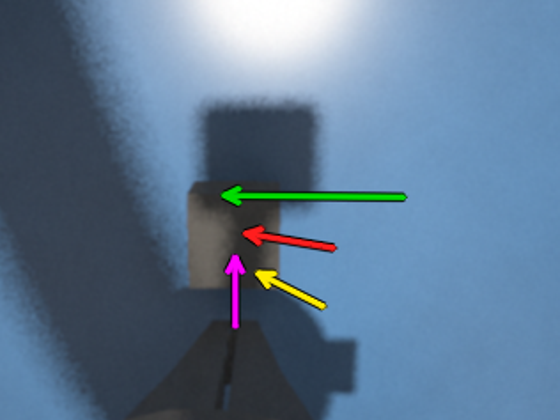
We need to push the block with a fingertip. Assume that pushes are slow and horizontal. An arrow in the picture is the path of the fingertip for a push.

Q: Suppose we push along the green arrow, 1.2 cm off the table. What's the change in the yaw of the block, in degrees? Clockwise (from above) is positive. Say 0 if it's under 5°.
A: -51
